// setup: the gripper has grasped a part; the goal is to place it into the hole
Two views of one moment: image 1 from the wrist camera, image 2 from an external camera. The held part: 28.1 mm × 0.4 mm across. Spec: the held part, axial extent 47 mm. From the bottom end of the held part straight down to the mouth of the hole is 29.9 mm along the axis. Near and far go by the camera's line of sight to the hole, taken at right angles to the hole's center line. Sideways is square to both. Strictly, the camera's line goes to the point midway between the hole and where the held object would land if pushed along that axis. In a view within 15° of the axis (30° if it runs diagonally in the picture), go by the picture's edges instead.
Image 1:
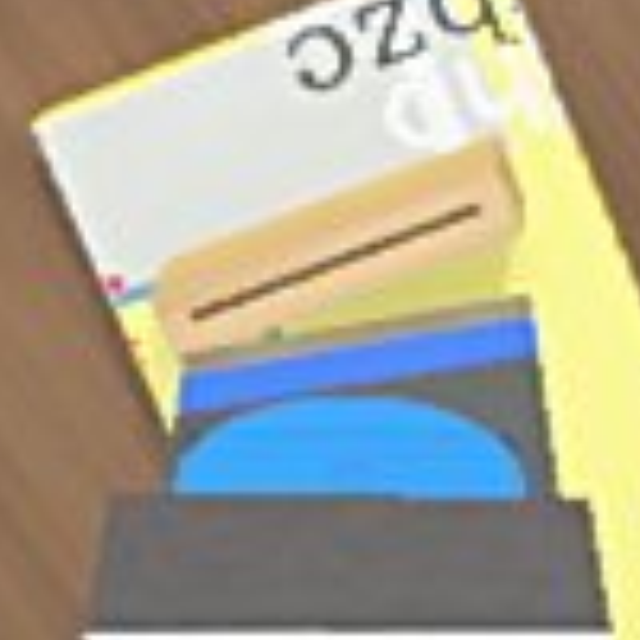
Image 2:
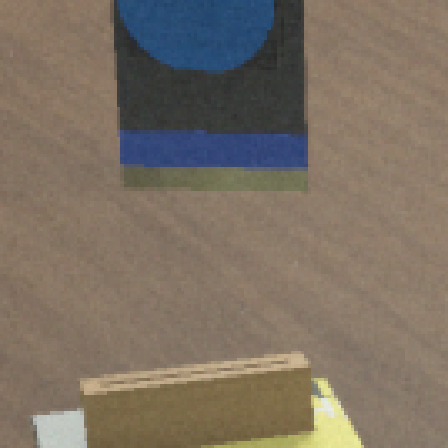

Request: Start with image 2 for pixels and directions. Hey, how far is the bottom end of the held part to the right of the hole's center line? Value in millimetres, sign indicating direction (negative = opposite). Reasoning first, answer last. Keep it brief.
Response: Tip at (216, 189), hole at (195, 373)
Gap along the axis ≈ 29.9 mm
Pushed straight in, it lands at (232, 363)
Its miss has a component of 38.0 px right
Scale that way ≈ 6.49 px/mm
Offset = 38.0 / 6.49 = 5.9 mm
=> 5.9
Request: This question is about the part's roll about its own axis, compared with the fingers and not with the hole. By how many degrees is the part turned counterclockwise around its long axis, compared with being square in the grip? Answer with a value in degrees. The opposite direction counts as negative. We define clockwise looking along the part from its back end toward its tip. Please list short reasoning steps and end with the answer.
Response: Across its tip, its midline runs from (128, 188) to (303, 190)
Square in the fingers, that would run from (131, 181) to (301, 197)
So it's rolled about 11° counterclockwise
=> 11
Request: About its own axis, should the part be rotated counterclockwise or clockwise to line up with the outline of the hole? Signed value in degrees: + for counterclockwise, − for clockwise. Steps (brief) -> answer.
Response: Across its tip, its midline runs from (128, 188) to (303, 190)
Matched to the hole, that would run from (128, 196) to (301, 183)
So it's rolled about 12° clockwise
=> 12
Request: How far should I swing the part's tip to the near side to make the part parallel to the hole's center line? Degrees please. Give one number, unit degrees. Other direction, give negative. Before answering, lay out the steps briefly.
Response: If it were straight, the part would be seen about 73° from end-on
It's seen about 64° from end-on
Its back end leans 73 - 64 = 9° to the near side, so its tip points to the far side
=> 9
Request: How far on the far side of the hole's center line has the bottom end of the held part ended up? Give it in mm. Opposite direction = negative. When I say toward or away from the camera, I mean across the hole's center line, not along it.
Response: 3.1
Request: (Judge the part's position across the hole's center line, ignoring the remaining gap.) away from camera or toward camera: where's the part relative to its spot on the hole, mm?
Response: away from camera, 3.1 mm
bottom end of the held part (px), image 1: (357, 325)
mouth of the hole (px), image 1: (333, 265)
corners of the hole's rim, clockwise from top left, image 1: (190, 314), (474, 205), (478, 216), (194, 324)
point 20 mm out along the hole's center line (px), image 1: (310, 337)
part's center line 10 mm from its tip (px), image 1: (357, 384)
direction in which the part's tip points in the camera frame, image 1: [-0.01, -0.33, 0.94]
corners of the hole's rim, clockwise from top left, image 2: (102, 383), (285, 360), (286, 362), (103, 385)
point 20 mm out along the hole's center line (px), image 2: (184, 256)
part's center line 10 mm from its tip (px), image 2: (213, 132)
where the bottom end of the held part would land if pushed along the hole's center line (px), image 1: (385, 218)
